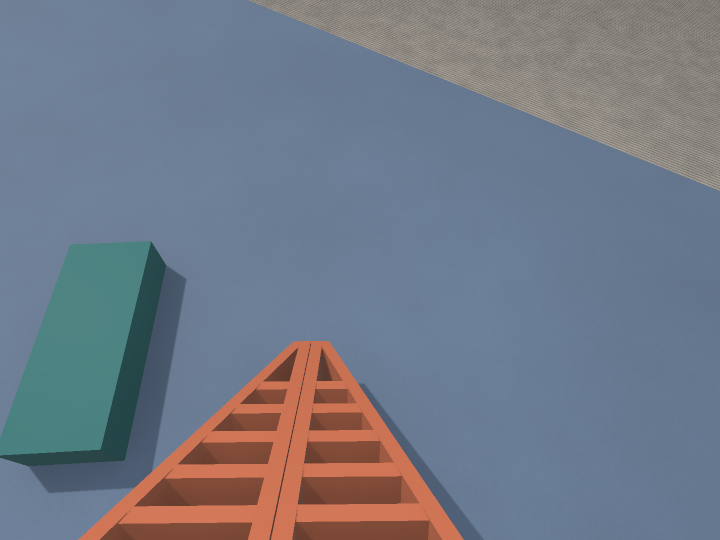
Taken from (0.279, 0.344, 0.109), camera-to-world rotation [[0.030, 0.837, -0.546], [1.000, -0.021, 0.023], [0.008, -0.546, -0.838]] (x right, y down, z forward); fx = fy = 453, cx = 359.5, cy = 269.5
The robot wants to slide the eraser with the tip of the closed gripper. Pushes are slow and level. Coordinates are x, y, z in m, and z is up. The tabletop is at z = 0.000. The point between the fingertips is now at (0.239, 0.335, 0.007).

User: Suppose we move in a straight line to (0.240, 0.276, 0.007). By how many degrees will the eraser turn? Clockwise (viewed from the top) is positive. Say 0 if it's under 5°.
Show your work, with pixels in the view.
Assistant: The push goes from (312, 367) to (57, 374).
In the view, it goes mostly left.
The center of mass is at (95, 343).
The push's line passes below the center of mass.
Pushing left, below the center of mass, turns it clockwise.
Answer: 44

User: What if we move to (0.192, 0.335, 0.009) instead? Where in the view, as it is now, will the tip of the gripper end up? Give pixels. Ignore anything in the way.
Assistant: (316, 207)

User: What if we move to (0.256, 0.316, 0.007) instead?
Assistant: (219, 443)

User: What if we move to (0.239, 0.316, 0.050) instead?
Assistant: (164, 268)
